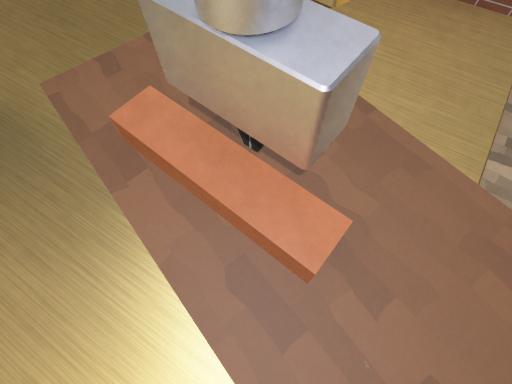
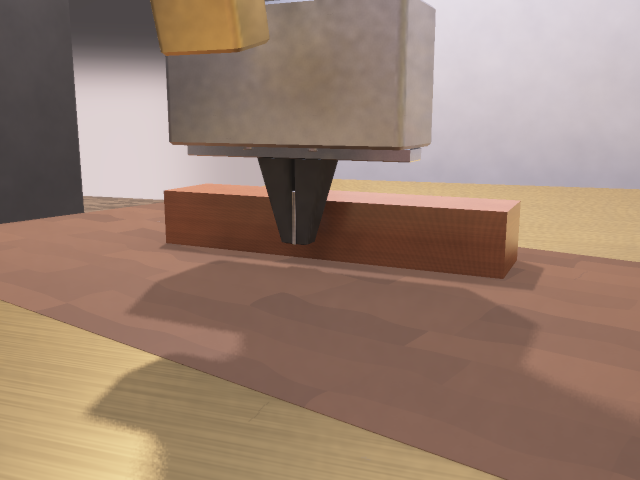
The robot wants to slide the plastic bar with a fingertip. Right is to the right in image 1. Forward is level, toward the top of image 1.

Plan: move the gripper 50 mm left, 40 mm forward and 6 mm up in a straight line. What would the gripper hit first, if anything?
Nothing
